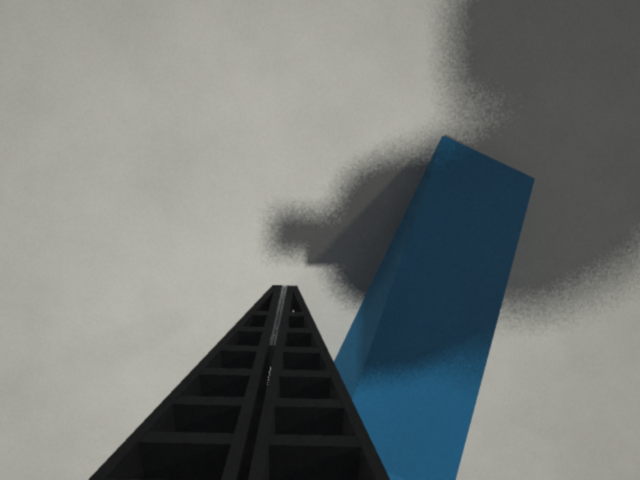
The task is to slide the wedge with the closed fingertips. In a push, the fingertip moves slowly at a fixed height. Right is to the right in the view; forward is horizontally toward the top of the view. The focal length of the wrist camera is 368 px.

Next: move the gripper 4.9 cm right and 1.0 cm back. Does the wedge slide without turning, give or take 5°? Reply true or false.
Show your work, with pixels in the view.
The push goes from (284, 293) to (426, 320).
In the view, it goes mostly right.
The center of mass is at (418, 330). Projected to the push's height, it's at (426, 341).
The push's line passes above the center of mass.
Pushing right, above the center of mass, turns it clockwise.
Answer: false

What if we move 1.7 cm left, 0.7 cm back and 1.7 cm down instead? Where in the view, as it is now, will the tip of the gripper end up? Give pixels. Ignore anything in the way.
(245, 299)

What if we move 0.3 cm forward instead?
(284, 286)

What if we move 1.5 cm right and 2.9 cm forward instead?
(329, 208)

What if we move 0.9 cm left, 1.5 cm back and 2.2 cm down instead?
(269, 313)

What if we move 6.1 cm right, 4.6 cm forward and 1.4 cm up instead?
(489, 151)
